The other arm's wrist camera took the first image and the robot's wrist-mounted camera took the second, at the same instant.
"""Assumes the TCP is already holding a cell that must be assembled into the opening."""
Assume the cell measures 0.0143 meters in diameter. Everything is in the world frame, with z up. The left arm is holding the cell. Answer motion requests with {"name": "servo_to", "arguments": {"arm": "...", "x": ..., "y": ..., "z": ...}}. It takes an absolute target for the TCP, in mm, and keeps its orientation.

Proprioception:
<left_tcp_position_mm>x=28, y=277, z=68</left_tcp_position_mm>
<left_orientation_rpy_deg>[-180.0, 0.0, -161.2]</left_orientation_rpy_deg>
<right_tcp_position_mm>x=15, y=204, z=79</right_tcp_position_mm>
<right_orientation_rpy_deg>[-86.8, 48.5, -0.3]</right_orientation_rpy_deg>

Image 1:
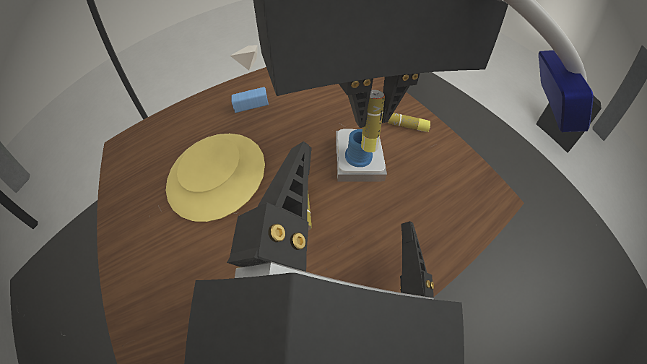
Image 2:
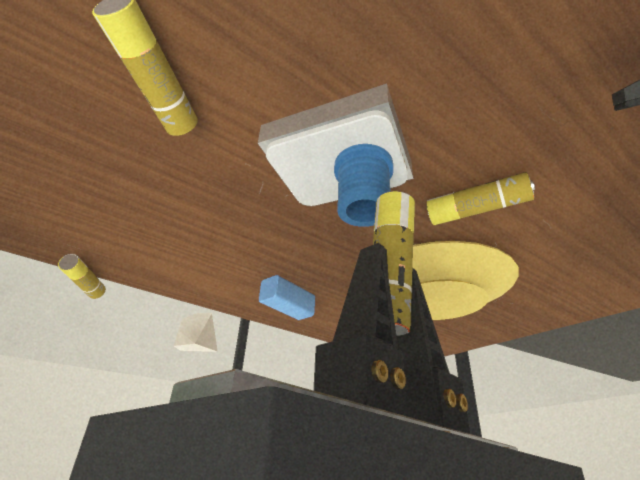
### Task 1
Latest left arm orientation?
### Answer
[-180.0, 0.0, -161.2]
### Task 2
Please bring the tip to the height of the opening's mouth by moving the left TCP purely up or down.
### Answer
{"name": "servo_to", "arguments": {"arm": "left", "x": 28, "y": 277, "z": 65}}
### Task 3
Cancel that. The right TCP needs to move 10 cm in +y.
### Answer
{"name": "servo_to", "arguments": {"arm": "right", "x": 15, "y": 304, "z": 79}}
